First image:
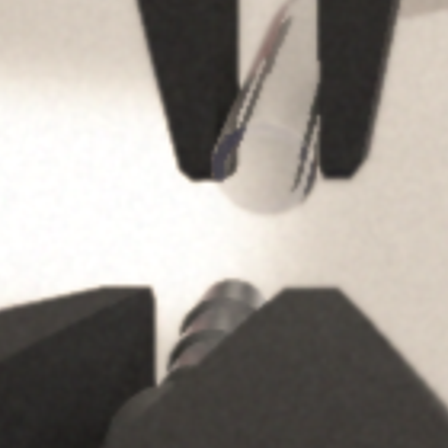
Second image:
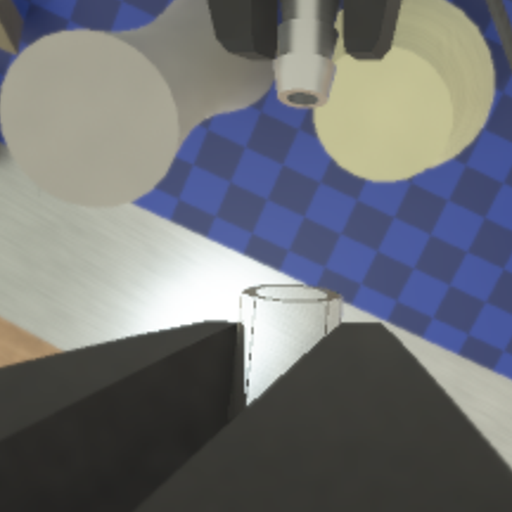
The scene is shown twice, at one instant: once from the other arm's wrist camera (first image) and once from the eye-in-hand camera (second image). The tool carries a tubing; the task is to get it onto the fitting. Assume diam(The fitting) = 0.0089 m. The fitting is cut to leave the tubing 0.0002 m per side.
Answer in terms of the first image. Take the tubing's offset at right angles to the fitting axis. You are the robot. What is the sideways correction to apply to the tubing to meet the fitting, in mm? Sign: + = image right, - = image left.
+1.5 mm
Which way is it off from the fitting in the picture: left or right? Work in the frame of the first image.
Left
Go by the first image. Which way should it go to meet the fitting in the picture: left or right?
Right
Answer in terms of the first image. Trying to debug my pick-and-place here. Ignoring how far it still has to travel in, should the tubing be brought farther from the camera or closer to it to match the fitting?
Farther
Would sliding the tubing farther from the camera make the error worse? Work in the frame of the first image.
No
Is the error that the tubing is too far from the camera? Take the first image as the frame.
No
